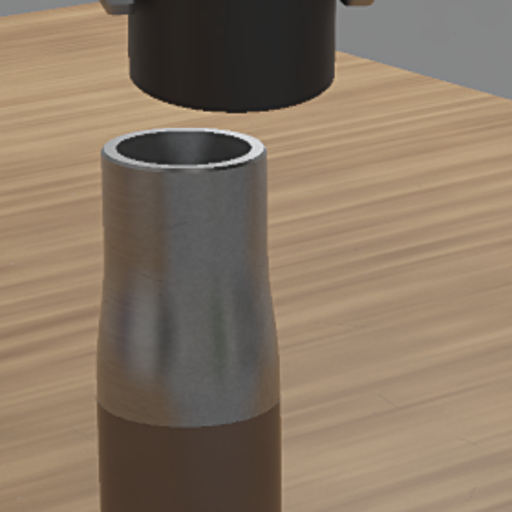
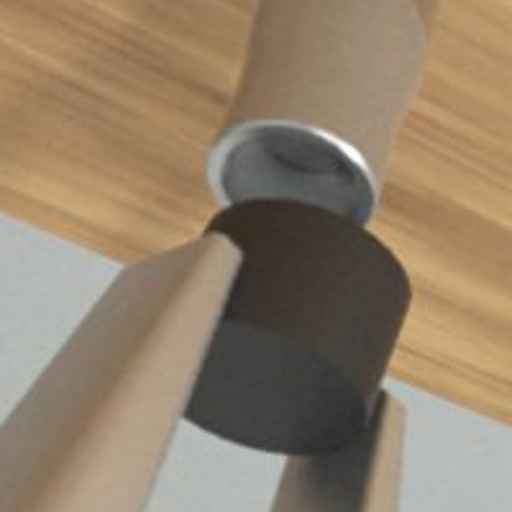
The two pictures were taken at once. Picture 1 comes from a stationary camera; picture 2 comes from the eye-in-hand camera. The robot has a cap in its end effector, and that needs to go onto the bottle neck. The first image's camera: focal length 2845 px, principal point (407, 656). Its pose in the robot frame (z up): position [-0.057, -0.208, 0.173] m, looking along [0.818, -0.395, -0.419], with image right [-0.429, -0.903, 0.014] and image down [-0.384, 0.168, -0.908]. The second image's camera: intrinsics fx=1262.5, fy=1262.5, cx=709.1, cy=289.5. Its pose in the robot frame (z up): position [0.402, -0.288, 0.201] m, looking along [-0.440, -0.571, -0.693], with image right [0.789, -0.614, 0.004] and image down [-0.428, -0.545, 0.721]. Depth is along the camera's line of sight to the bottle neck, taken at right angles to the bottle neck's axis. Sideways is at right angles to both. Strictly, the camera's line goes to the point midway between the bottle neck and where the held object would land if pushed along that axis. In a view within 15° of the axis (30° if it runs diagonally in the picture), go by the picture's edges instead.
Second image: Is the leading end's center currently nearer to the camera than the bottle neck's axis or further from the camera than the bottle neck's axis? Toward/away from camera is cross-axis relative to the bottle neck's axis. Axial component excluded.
Further
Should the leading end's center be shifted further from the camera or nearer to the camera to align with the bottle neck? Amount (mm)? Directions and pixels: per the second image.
Nearer, 4 mm
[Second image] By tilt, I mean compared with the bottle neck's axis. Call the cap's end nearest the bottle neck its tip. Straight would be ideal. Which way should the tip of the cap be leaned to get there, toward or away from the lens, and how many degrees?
Away from the lens, 5.8°
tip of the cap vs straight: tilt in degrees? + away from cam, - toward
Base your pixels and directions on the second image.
-5.8°
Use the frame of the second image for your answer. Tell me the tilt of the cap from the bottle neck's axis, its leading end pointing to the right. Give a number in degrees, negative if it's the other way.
5.4
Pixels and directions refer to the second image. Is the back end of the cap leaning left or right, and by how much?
Left, 5.4°
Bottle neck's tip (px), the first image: (183, 147)
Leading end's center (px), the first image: (231, 75)
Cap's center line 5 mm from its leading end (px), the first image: (232, 38)
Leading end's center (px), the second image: (308, 271)
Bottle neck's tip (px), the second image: (291, 188)
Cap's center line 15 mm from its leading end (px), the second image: (268, 362)
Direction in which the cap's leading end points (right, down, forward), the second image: [0.12, -0.75, 0.65]
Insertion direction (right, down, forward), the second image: [0.00, -0.72, 0.69]
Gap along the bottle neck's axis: 9 mm
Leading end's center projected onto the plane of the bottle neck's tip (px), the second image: (323, 221)
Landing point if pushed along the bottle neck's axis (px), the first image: (232, 145)
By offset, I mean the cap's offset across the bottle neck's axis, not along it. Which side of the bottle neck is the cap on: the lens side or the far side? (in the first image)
the far side
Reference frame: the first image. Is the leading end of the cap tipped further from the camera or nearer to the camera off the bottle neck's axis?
Further
